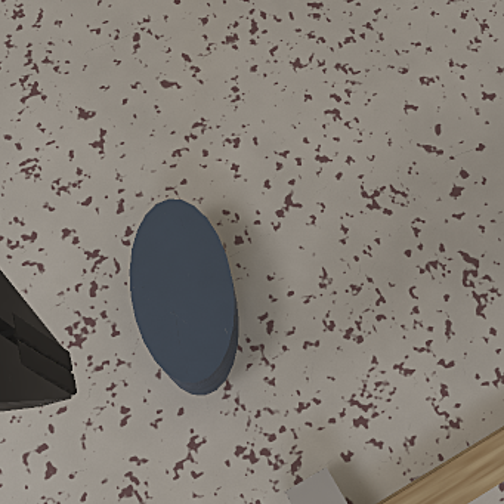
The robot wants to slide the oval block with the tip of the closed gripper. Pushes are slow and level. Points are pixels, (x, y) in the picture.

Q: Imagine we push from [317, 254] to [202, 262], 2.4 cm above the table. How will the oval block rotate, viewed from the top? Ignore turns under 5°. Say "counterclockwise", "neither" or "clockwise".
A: counterclockwise
